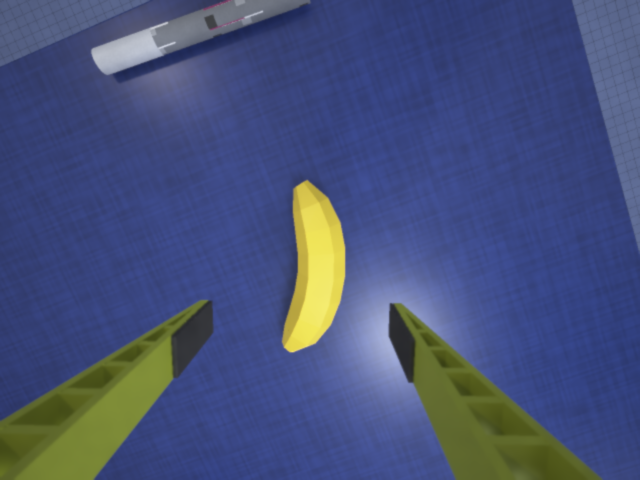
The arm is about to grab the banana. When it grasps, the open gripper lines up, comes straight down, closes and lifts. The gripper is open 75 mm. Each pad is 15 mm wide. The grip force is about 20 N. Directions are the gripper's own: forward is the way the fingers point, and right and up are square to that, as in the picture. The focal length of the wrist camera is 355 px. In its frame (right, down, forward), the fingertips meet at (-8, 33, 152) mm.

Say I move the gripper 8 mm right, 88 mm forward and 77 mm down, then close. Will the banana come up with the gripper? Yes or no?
No

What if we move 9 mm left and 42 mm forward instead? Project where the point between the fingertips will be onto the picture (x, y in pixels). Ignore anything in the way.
(289, 289)

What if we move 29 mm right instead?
(367, 319)
